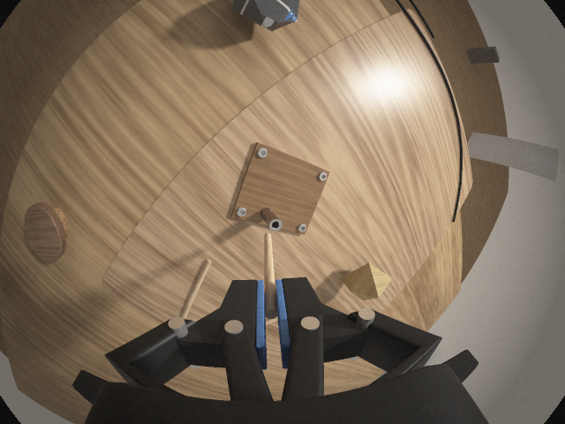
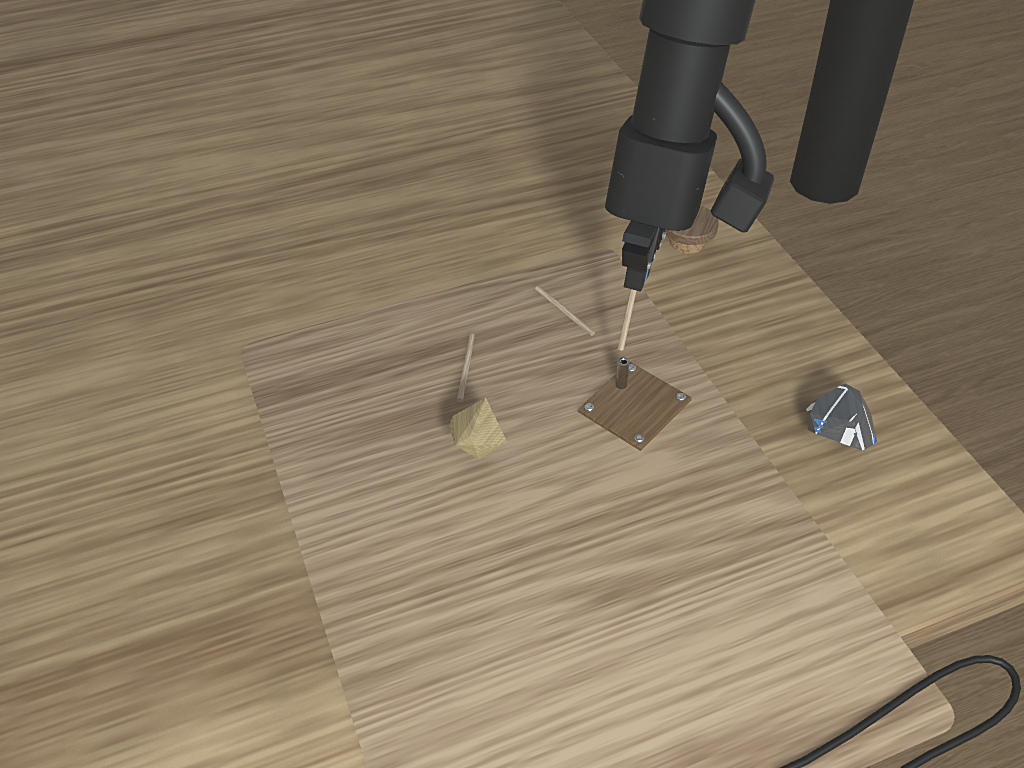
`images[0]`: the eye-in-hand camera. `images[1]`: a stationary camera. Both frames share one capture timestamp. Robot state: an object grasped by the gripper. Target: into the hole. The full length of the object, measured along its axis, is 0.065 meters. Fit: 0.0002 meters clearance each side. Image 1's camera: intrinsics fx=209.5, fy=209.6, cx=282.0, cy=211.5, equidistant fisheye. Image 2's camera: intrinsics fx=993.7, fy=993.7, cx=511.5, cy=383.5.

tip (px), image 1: (267, 236)
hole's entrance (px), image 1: (275, 225)
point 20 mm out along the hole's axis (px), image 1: (287, 239)
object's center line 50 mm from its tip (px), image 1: (269, 287)
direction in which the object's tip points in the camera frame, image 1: [-0.08, -0.28, 0.96]
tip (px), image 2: (620, 348)
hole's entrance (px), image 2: (623, 361)
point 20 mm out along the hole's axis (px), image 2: (626, 340)
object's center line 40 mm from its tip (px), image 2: (631, 298)
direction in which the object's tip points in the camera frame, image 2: [-0.12, 0.82, 0.56]
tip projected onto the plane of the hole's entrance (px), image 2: (620, 353)
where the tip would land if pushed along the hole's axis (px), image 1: (265, 233)
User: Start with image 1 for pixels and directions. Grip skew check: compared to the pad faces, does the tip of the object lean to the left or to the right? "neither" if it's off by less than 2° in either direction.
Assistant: neither
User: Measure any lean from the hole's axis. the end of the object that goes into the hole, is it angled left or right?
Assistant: right
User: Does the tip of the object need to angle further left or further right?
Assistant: Further left
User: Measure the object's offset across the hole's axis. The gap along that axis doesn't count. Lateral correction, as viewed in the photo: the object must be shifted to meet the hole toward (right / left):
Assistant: Right
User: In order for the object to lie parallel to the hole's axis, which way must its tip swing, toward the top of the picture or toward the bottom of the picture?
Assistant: up
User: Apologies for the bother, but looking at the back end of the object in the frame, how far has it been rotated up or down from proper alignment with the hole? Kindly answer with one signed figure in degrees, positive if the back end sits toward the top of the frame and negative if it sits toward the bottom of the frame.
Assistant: +2.8°
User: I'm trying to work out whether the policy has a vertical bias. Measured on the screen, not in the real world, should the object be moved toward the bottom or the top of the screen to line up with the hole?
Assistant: Top
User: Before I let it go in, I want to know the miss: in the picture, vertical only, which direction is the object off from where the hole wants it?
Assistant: Down
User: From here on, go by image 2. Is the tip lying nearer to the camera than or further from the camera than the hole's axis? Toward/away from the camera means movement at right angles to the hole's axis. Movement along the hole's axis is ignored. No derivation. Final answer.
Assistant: further
